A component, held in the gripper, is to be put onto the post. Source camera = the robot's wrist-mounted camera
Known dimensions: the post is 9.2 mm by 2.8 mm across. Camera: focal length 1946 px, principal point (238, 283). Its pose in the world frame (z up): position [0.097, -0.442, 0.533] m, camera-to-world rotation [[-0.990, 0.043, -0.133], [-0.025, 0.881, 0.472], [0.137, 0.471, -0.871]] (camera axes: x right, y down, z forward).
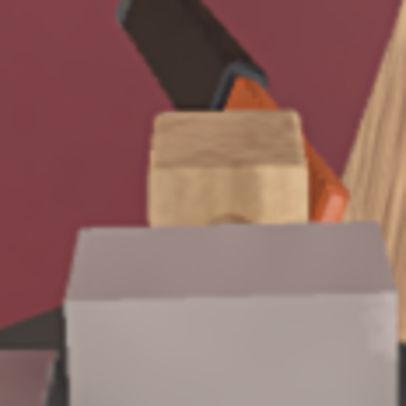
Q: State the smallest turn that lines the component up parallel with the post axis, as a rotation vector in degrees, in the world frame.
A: [0, -10, -2]
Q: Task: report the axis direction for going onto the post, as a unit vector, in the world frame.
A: [0.04, 0.16, -0.99]
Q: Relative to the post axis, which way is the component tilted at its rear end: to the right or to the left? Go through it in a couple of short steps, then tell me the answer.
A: Leading end at (228, 211)
30 mm back along its center line: (231, 319)
If it were straight, that would be at (293, 316)
The difference has a component of 61.1 px to the left
At about 11.9 px/mm, that's 61.1 / 11.9 = 5.1 mm
Its rear end leans asin(5.1 / 30) = 10° that way, so its leading end points to the right
So: left
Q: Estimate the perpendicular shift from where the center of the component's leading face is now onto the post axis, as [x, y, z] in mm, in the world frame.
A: [-9.9, 3.4, 0.1]
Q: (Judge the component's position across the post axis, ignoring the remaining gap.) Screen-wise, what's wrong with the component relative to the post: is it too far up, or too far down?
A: It's too far up on the screen.
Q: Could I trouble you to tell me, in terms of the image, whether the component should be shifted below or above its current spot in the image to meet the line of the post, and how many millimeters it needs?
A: Below, 3.4 mm
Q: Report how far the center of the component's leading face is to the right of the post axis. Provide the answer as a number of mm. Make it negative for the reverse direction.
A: -9.9
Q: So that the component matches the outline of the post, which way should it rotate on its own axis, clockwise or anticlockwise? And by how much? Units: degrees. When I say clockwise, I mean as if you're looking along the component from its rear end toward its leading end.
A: clockwise, 23°
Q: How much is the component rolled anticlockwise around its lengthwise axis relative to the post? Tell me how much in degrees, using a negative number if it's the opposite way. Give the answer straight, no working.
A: 23
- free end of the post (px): (323, 232)
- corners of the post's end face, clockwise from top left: (330, 190), (348, 196), (317, 273), (298, 267)
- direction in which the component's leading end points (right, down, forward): [-0.01, -0.33, 0.94]
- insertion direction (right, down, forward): [-0.18, -0.32, 0.93]
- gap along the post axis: 2.1 mm
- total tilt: 10°
